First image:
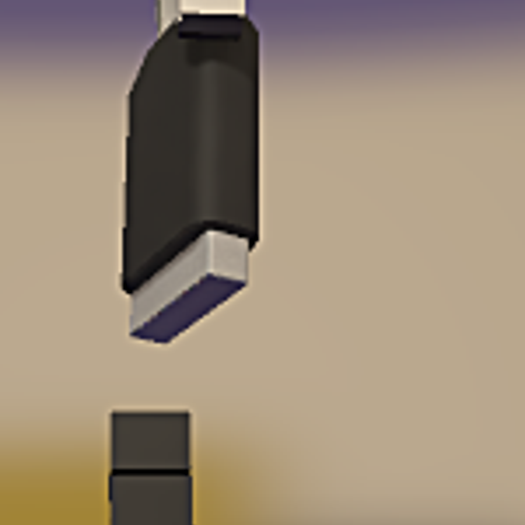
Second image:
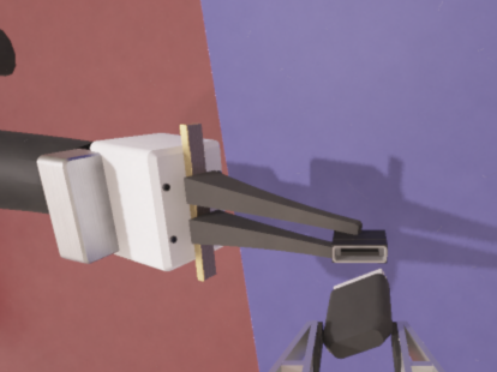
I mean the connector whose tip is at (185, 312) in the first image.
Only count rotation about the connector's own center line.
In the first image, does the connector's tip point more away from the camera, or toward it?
Toward
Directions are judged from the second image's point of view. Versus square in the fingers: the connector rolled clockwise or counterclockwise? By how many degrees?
Counterclockwise, 24.4°
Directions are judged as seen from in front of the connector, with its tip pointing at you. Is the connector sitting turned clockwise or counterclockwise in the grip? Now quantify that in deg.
Clockwise, 24.4°
